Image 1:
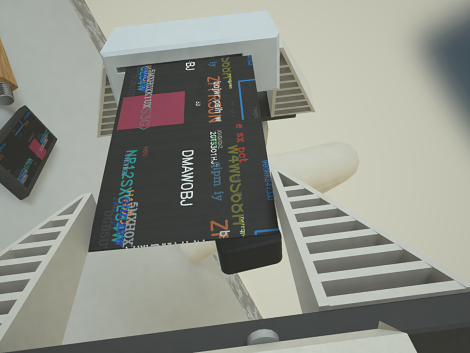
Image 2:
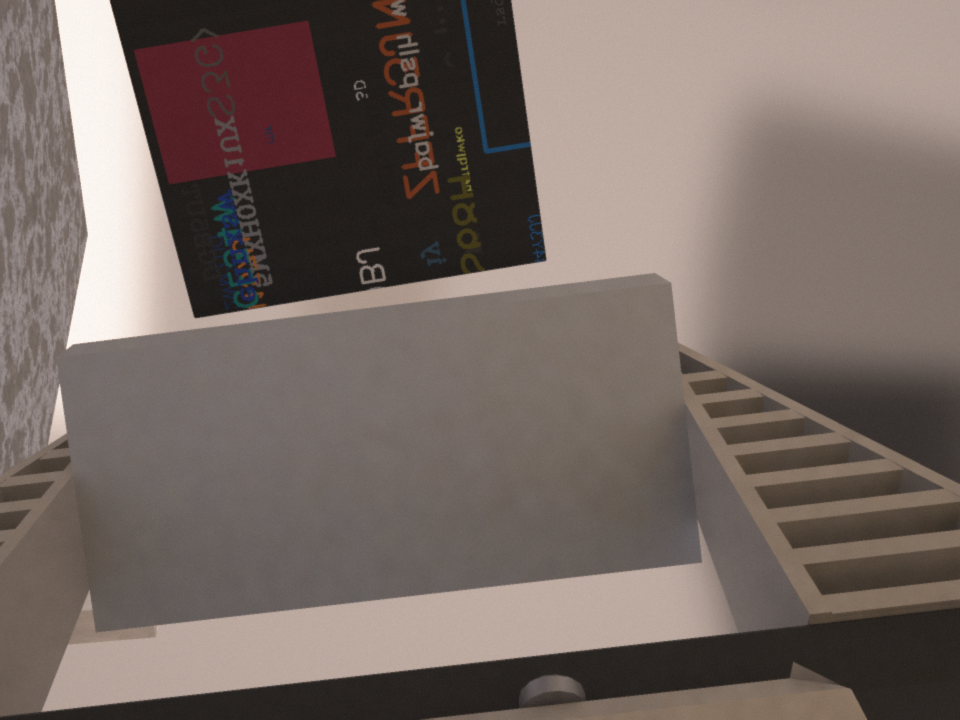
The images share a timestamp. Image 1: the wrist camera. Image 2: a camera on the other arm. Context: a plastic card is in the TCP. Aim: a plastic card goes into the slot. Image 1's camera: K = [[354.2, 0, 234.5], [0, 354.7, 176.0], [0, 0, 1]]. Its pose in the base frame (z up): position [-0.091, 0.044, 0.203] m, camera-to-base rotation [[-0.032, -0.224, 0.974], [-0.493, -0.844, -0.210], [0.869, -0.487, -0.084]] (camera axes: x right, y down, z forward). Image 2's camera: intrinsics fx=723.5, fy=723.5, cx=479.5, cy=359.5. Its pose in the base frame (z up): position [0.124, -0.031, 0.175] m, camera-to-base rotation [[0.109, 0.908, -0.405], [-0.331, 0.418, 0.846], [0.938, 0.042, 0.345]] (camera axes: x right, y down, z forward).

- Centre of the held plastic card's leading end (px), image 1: (188, 62)
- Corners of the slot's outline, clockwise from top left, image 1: (116, 68), (242, 53), (242, 58), (117, 73)
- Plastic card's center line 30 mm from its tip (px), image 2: (328, 81)
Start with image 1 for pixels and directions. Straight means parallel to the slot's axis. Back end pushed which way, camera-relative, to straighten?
Toward the camera.
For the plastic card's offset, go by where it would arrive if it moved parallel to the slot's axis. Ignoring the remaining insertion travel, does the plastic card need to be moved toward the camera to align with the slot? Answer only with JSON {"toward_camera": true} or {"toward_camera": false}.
{"toward_camera": false}
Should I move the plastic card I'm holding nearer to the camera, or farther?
I should move it farther.
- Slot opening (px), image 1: (179, 63)
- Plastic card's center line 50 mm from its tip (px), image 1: (185, 148)
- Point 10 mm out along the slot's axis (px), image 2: (335, 250)
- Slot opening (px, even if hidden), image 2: (344, 316)
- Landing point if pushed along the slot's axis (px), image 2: (373, 313)
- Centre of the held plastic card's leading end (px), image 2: (370, 289)
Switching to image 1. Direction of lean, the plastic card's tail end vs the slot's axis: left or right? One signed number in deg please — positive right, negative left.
1
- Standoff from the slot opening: 3.6 mm
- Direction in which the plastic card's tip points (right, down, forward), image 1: [-0.06, -0.78, 0.62]
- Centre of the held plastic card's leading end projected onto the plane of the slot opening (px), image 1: (188, 59)
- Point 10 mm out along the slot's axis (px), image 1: (179, 72)
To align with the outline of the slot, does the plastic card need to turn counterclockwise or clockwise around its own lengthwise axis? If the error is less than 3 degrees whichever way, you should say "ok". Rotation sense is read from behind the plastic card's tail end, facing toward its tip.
ok
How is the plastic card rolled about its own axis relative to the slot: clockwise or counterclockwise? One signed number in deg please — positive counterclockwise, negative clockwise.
1
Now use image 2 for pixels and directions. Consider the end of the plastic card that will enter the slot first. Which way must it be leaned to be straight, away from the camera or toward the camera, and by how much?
Toward the camera, 12°
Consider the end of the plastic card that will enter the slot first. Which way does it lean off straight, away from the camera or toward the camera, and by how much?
Away from the camera, 12°
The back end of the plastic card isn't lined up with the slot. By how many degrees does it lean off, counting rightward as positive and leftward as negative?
-4°
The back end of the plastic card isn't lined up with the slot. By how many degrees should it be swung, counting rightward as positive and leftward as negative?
+4°
